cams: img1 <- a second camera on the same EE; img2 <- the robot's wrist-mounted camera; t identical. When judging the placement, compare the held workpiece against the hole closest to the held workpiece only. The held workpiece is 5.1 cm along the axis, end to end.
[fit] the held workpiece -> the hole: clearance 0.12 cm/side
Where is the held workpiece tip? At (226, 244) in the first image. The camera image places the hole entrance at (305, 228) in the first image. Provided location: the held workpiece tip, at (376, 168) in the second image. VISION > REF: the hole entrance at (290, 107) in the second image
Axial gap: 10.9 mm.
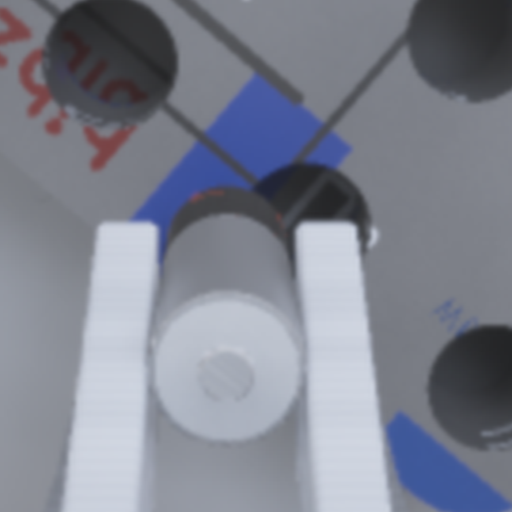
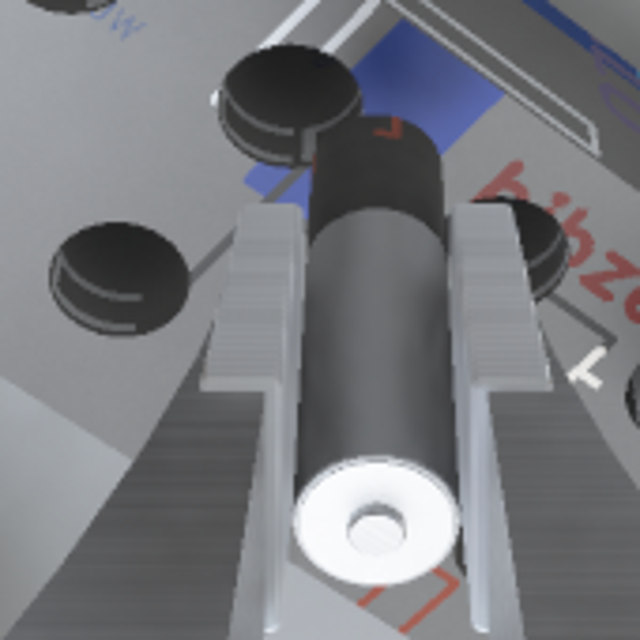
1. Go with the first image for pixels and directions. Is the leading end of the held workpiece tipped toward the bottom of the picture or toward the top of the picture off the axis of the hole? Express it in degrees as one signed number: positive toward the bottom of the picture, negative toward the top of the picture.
-1
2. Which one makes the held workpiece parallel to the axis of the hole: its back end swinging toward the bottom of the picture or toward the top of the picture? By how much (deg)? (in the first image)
Up, 1°
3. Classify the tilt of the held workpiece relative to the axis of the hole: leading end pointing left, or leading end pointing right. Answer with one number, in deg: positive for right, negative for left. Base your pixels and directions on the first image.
0
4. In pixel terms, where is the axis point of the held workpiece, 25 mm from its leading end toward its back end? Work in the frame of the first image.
(226, 298)
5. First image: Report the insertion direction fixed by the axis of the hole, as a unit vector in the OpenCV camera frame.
[-0.02, -0.17, 0.98]
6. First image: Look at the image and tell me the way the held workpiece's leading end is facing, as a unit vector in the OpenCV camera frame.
[-0.03, -0.19, 0.98]
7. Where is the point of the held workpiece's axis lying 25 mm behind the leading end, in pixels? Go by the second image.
(376, 324)
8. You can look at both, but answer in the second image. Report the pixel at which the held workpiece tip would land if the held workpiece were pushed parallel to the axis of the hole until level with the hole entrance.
(376, 109)
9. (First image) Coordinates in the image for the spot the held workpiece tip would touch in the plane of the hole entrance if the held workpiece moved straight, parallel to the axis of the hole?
(226, 226)
